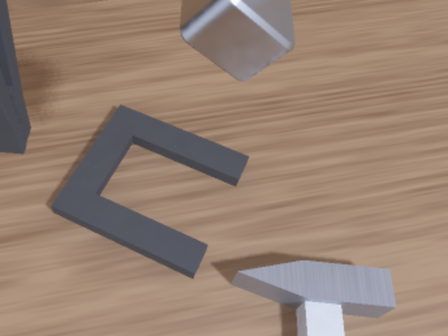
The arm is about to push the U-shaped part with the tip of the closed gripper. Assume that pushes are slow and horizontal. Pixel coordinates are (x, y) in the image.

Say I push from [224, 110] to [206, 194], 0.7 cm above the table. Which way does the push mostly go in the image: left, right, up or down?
down

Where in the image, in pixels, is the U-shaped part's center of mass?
[142, 179]

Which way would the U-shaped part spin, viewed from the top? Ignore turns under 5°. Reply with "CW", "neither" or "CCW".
CW
